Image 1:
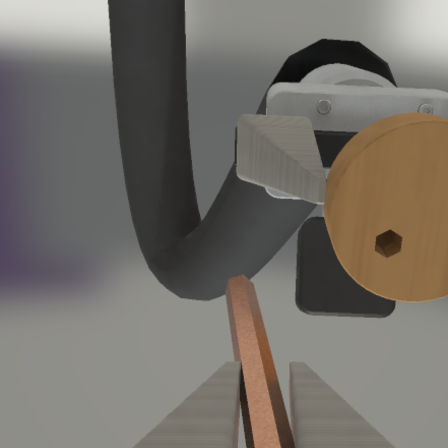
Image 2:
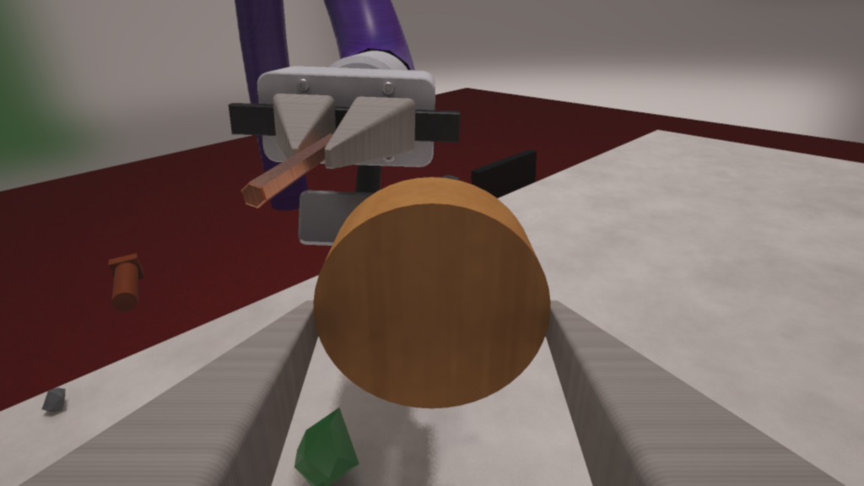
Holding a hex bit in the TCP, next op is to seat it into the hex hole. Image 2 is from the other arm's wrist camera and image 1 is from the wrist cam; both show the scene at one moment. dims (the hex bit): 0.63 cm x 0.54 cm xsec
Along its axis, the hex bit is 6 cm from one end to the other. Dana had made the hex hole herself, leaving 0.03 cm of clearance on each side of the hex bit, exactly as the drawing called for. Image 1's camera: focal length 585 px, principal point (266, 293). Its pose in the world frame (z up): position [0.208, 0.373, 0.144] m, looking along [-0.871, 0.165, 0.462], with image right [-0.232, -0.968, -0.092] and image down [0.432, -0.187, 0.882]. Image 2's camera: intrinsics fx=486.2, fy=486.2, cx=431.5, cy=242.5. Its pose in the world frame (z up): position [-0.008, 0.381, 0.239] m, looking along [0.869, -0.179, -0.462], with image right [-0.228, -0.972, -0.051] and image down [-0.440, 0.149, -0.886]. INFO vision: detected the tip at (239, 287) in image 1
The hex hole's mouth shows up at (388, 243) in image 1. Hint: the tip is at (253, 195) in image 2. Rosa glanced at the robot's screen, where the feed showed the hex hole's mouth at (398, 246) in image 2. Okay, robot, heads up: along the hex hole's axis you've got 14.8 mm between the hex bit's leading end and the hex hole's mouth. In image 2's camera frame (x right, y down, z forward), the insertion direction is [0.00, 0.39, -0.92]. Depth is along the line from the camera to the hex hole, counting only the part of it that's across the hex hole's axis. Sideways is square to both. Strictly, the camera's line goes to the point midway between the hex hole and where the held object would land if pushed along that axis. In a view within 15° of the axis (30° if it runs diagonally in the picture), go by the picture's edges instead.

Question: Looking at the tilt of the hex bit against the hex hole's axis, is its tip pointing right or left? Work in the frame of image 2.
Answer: Left
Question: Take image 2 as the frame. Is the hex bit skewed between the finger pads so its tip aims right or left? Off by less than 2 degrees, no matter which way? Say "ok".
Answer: Left
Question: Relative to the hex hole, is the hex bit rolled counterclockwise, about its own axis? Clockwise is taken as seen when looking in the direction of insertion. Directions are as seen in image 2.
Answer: No
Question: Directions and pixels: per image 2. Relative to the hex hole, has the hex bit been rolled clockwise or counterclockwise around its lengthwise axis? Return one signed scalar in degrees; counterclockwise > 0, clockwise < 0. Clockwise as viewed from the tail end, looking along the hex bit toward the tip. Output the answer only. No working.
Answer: -12
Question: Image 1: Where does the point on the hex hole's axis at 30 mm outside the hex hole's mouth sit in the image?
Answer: (419, 296)
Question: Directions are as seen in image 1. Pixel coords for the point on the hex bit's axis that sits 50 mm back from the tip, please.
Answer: (267, 433)
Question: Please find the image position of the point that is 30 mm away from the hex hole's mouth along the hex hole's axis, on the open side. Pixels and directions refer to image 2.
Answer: (405, 200)
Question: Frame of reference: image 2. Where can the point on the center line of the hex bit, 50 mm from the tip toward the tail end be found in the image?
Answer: (324, 148)
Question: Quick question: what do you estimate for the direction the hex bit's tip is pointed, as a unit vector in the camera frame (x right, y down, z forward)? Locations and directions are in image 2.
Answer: [-0.12, 0.39, -0.91]
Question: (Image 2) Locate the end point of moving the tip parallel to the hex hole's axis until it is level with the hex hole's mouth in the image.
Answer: (227, 218)
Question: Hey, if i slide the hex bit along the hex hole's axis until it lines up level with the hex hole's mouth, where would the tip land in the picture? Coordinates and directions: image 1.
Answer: (242, 262)
